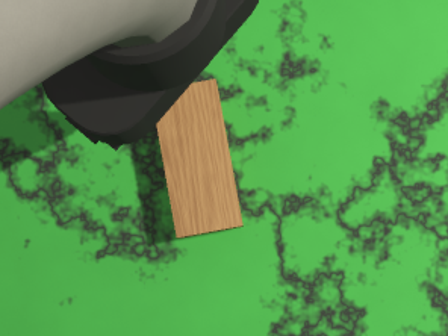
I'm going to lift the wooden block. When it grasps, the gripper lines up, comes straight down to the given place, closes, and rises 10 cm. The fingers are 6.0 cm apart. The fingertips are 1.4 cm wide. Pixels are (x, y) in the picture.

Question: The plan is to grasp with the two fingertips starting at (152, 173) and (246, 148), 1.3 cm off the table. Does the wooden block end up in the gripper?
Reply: Yes.
